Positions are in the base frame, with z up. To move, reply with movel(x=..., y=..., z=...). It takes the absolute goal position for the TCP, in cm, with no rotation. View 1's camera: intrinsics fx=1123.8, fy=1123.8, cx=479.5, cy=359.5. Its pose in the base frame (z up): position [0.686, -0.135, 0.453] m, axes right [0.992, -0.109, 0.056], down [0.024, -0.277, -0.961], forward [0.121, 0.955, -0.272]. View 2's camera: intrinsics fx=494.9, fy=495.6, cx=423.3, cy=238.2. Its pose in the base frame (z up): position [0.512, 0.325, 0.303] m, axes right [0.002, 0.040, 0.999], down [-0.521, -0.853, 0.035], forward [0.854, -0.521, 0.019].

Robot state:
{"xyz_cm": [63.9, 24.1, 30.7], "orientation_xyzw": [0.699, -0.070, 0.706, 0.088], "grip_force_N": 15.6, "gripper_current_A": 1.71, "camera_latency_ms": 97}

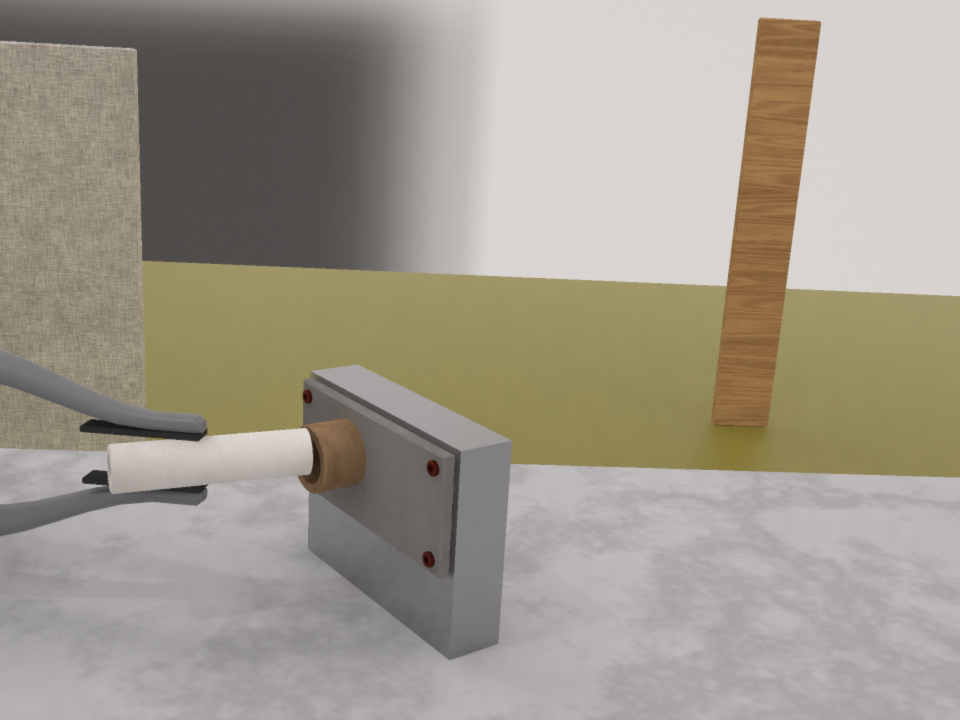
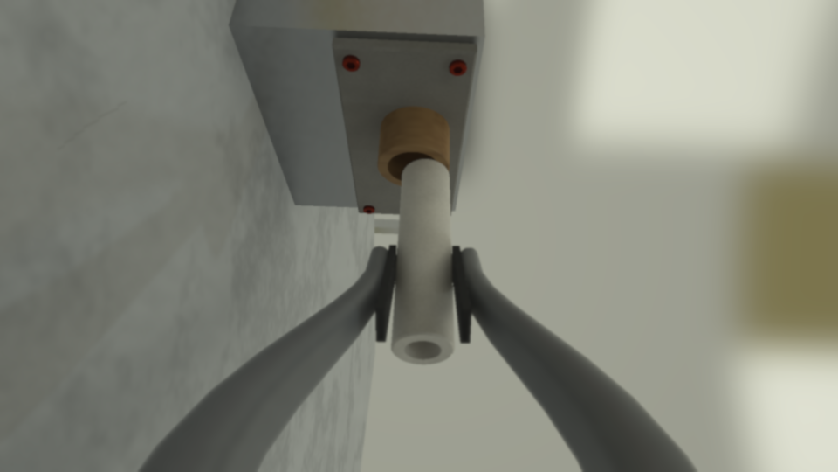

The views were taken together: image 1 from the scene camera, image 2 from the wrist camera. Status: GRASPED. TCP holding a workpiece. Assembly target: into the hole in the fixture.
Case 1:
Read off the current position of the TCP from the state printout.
[63.9, 24.1, 30.7]
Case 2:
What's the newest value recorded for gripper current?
1.71 A
